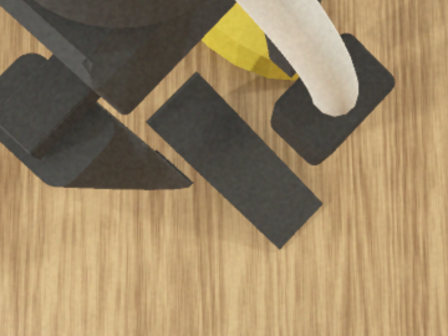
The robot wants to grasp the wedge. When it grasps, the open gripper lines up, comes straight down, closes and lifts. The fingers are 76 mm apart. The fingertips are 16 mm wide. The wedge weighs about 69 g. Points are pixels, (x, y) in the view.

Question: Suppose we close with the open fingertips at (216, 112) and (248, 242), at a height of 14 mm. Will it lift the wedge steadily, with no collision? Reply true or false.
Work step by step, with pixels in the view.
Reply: Way in: a finger hits the wedge at (193, 92).
Answer: false
